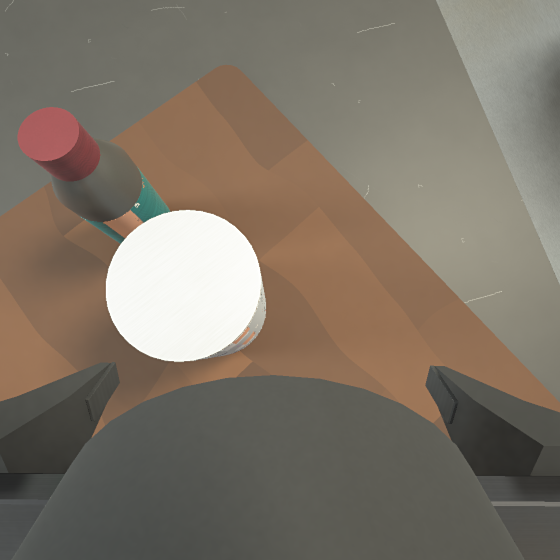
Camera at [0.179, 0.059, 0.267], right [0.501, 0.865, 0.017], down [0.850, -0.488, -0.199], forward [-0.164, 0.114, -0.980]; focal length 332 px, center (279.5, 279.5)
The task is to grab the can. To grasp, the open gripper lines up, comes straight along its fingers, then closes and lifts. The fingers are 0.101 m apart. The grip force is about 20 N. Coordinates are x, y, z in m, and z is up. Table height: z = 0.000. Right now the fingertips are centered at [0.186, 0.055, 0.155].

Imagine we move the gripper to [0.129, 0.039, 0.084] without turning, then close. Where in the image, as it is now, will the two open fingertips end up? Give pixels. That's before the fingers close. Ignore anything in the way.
[106, 286] and [288, 288]

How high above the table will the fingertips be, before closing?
0.084 m

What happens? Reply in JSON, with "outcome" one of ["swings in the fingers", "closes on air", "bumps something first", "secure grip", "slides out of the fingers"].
{"outcome": "secure grip"}

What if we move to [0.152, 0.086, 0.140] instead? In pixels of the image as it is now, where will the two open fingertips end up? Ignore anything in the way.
[170, 252] and [424, 256]

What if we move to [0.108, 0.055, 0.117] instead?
[85, 219] and [298, 222]
